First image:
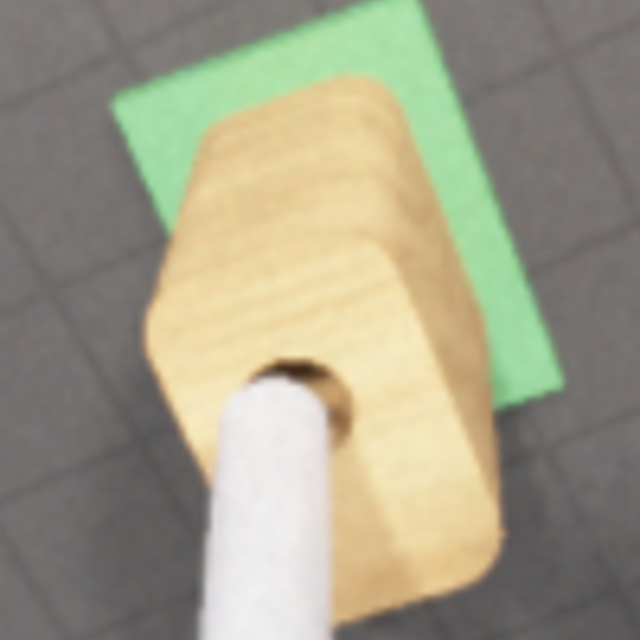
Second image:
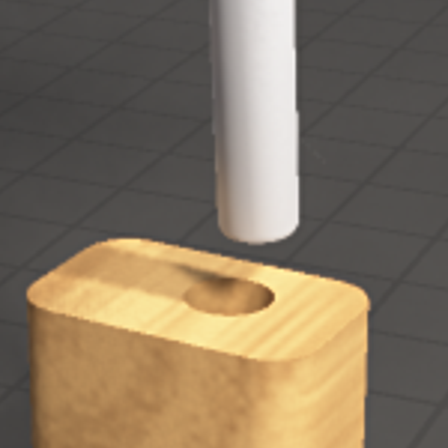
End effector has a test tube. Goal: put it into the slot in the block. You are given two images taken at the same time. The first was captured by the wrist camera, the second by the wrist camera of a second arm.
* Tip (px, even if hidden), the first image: (273, 424)
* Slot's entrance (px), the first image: (296, 411)
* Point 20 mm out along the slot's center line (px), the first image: (284, 510)
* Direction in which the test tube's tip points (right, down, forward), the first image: [0.00, -0.42, 0.91]
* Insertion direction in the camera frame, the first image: [0.04, -0.41, 0.91]
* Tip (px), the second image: (258, 227)
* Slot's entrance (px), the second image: (229, 296)
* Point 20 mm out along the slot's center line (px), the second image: (230, 151)
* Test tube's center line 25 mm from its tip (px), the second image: (252, 40)
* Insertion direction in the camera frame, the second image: [0.01, 0.92, 0.40]
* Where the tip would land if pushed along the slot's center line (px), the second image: (257, 302)
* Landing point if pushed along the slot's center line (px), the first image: (280, 376)
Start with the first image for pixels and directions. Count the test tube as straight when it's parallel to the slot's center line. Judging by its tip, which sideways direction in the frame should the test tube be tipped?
Right
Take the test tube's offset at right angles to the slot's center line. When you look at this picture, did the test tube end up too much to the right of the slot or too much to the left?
left
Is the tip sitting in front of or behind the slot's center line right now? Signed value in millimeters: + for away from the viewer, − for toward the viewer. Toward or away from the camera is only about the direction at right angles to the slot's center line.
-3.6
